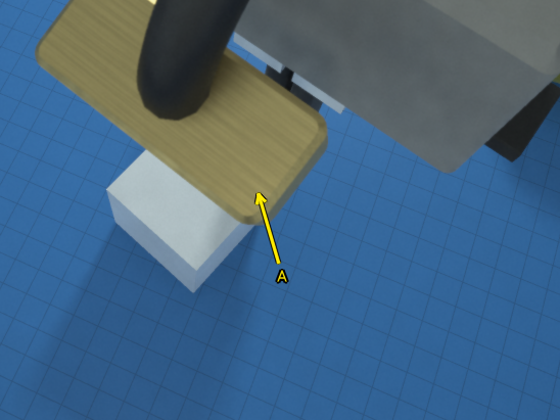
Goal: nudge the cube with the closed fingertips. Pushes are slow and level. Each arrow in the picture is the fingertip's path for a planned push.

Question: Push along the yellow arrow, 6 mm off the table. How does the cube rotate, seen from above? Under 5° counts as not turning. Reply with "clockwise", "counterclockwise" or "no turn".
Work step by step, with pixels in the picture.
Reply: The push goes from (278, 262) to (258, 194).
In the picture, it goes mostly up.
The center of mass is at (190, 203). Projected to the push's height, it's at (189, 215).
The push's line passes right of the center of mass.
Pushing up, right of the center of mass, turns it counterclockwise.
Answer: counterclockwise
